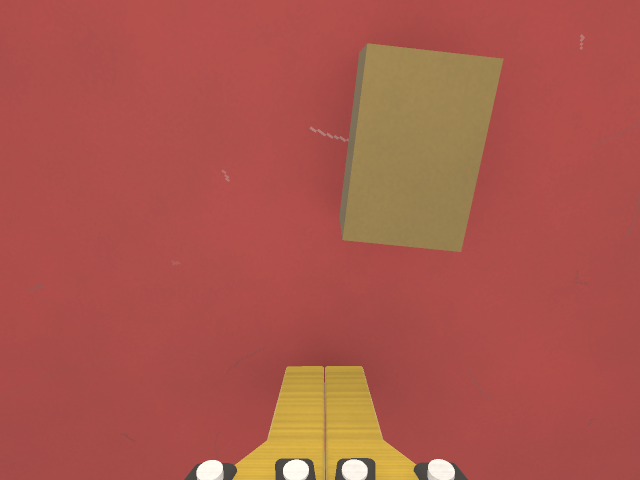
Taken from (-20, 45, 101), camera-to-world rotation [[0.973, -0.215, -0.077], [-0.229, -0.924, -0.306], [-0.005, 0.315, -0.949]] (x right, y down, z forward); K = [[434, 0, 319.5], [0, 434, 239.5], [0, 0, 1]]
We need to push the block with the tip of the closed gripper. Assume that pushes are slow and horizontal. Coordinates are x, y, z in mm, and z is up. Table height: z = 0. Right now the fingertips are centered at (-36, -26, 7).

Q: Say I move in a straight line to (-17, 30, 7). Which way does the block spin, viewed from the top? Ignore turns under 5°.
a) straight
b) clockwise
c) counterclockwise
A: b
